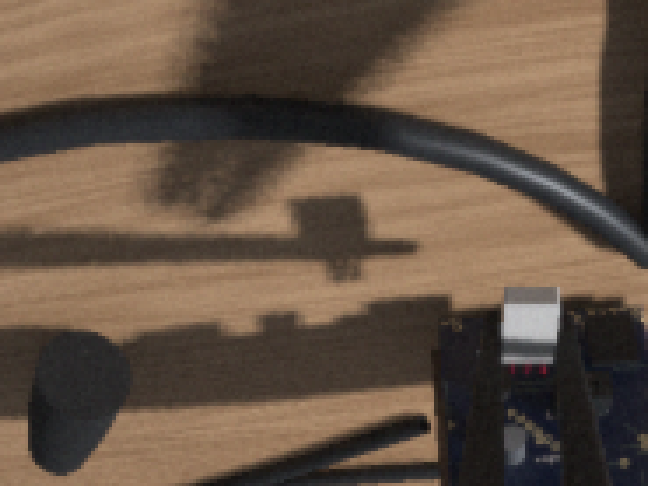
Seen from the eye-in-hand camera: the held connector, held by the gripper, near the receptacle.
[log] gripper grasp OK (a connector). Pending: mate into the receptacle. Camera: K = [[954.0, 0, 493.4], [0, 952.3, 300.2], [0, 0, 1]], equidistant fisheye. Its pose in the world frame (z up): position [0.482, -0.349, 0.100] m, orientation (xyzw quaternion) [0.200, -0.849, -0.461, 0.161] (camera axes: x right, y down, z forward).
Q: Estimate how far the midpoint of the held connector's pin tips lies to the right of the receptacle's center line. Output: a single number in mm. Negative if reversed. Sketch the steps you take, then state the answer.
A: Leading end at (526, 371), receptacle at (583, 385)
Gap along the axis ≈ 7.1 mm
Pushed straight in, it lands at (525, 389)
Its miss has a component of 56.9 px left
Scale that way ≈ 5.48 px/mm
Offset = 56.9 / 5.48 = 10.4 mm
Final answer: -10.4

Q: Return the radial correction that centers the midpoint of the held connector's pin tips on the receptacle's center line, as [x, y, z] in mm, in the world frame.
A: [-9.3, -5.2, 0.1]

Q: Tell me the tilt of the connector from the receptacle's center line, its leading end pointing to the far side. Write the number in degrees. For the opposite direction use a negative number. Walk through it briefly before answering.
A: Leading end at (526, 371)
20 mm back along its center line: (530, 315)
If it were straight, that would be at (530, 312)
The difference has a component of 2.1 px to the near side
At about 5.45 px/mm, that's 2.1 / 5.45 = 0.4 mm
Its tail end leans asin(0.4 / 20) = 1° that way, so its leading end points to the far side
Final answer: 1

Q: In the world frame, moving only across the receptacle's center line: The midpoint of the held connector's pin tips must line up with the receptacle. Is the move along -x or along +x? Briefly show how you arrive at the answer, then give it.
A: Move right ≈ 10.4 mm, along [-0.85, -0.48, 0.23]
Move to the far side ≈ 2.4 mm, along [-0.20, -0.11, -0.97]
x: 10.4 × -0.85 + 2.4 × -0.2 = -9.3 mm
Final answer: -x

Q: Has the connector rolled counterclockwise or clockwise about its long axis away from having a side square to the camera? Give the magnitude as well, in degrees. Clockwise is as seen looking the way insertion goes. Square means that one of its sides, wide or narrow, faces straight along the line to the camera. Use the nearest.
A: Can't tell exactly from this view: somewhere between 19° clockwise and 10° counterclockwise. I'd look again from closer, or from another side.

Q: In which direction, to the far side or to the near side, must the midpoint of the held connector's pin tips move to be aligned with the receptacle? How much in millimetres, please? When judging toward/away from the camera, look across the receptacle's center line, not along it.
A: Far side, 2.4 mm

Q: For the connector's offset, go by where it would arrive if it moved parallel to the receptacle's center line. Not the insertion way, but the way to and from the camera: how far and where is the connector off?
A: 2.4 mm too close to the camera

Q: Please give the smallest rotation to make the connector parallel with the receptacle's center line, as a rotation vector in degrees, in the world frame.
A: [1, 1, 0]

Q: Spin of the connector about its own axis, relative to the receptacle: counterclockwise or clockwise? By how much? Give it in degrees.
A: Unclear from this view: probably between 11° clockwise and 17° counterclockwise. I'd look again from closer, or from another side.

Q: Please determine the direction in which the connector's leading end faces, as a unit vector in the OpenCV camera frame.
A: [0.00, 0.51, 0.86]

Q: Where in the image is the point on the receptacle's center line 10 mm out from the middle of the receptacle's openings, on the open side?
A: (588, 359)

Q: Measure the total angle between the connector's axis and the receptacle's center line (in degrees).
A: 1°

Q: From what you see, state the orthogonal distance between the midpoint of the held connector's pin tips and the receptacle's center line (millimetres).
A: 10.7 mm
